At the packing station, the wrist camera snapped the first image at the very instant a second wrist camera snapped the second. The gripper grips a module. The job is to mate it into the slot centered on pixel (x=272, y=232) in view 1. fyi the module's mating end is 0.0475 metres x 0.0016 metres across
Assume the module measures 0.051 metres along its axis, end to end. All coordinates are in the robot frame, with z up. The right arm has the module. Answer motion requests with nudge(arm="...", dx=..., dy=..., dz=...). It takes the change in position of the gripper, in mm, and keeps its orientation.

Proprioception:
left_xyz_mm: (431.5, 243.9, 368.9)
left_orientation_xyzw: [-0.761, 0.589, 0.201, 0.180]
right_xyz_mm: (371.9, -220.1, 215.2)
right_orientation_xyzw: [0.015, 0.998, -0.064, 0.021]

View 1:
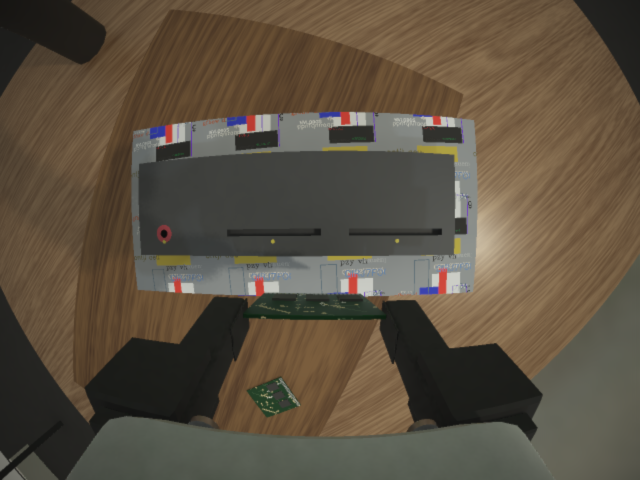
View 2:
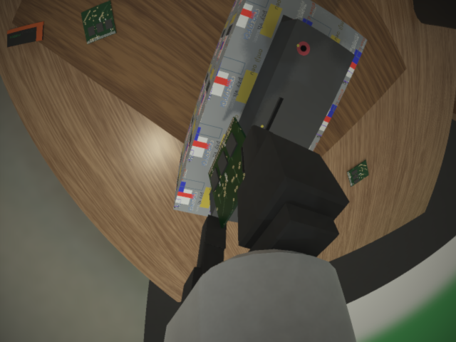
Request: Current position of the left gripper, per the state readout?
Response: (431.5, 243.9, 368.9)
